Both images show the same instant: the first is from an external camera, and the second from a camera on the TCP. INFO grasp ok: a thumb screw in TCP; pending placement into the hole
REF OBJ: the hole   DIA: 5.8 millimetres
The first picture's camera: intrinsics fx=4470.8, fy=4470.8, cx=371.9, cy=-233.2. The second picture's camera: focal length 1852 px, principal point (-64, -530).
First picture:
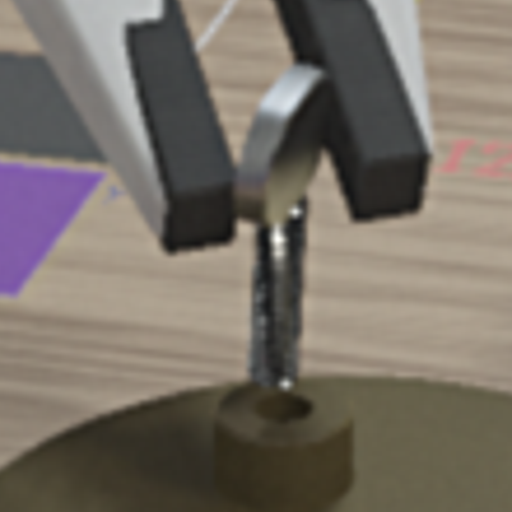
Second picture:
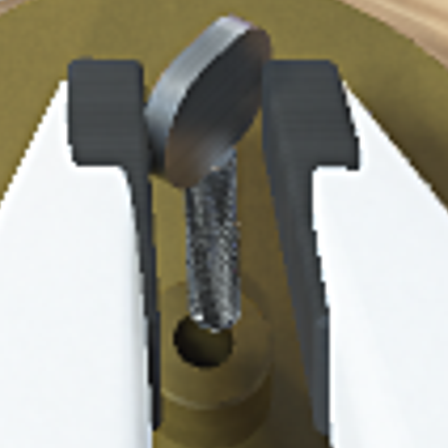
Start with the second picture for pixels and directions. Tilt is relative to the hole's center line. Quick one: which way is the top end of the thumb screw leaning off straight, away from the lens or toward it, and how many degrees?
Away from the lens, 10°
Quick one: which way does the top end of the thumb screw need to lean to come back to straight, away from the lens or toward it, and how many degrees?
Toward the lens, 10°
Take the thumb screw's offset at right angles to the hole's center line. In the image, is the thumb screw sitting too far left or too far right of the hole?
Right
